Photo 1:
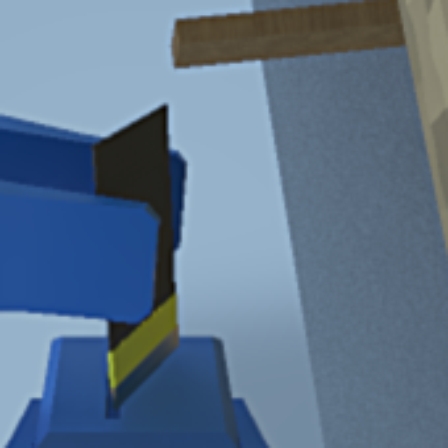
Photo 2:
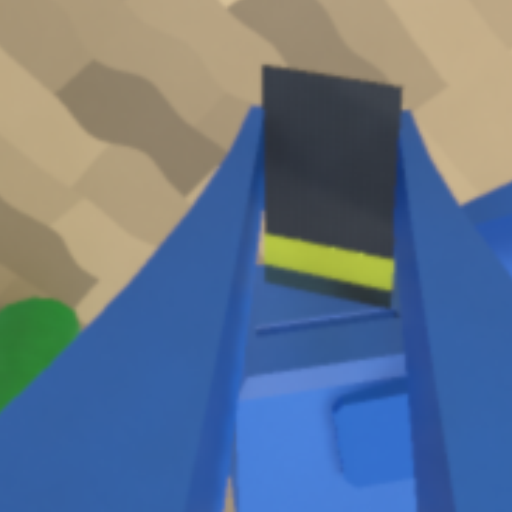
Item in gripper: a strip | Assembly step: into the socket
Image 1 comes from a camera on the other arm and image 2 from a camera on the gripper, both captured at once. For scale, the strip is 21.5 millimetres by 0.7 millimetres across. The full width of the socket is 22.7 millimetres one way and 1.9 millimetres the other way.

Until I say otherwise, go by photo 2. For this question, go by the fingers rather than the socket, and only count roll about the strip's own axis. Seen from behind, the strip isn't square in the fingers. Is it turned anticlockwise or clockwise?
clockwise
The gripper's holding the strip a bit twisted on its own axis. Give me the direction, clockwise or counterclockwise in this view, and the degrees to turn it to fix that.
Counterclockwise, 15.7°
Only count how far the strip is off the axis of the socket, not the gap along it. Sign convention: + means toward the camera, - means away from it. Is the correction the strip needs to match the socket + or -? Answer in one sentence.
The correction is +.
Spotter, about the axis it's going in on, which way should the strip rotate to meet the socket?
Counterclockwise
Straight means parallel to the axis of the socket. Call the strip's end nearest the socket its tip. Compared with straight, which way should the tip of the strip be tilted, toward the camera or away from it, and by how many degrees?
Toward the camera, 3.4°
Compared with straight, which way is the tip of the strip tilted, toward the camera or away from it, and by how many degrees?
Away from the camera, 3.4°
